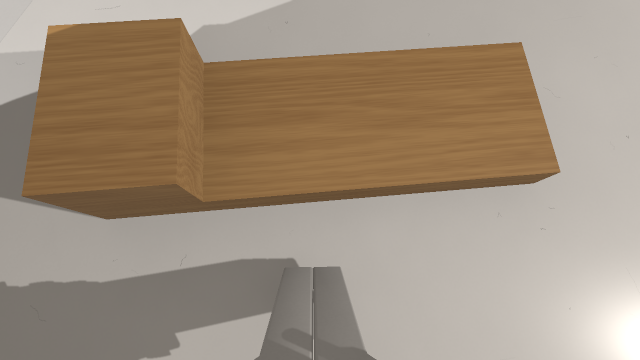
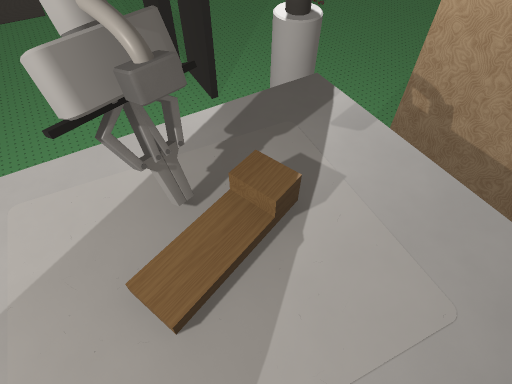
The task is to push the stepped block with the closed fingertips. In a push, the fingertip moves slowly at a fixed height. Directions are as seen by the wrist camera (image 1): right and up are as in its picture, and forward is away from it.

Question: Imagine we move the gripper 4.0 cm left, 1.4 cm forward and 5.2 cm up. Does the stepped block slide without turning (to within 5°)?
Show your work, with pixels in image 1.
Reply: The push goes from (312, 287) to (208, 139).
In image 1, it goes mostly up.
The center of mass is at (274, 125). Projected to the push's height, it's at (276, 130).
The push's line passes left of the center of mass.
Pushing up, left of the center of mass, turns it clockwise.
Answer: No.

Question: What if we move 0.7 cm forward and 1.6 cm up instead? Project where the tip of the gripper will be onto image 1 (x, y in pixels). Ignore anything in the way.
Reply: (313, 236)
